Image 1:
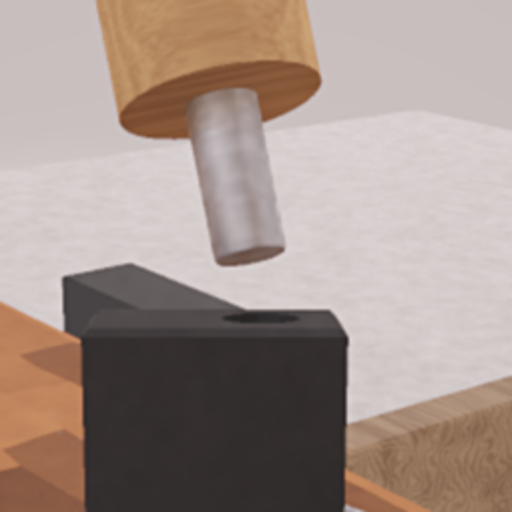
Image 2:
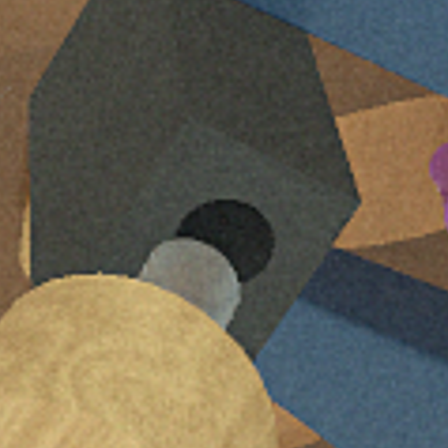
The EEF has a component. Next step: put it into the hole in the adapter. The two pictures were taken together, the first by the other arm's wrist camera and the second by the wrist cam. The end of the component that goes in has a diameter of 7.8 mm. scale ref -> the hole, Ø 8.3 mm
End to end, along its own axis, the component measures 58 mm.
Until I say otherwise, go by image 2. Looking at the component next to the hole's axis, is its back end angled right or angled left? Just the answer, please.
Left
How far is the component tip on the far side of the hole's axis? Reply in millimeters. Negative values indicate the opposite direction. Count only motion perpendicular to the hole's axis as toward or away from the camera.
-1.0
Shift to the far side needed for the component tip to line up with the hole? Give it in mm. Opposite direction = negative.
1.0
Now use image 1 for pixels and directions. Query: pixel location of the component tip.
x=250, y=256
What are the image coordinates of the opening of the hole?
x=261, y=318
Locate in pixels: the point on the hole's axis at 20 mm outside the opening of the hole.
x=262, y=118
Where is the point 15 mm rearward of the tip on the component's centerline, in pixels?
x=223, y=118
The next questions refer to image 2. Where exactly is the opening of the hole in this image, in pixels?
x=224, y=243
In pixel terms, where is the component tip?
x=193, y=280
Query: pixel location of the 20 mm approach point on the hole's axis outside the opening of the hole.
x=253, y=397
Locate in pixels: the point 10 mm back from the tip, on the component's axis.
x=155, y=353
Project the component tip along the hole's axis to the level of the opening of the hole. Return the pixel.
x=186, y=238
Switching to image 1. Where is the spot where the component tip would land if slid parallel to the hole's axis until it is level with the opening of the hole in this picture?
x=250, y=314
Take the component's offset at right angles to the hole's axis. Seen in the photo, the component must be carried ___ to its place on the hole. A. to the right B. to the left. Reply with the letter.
A
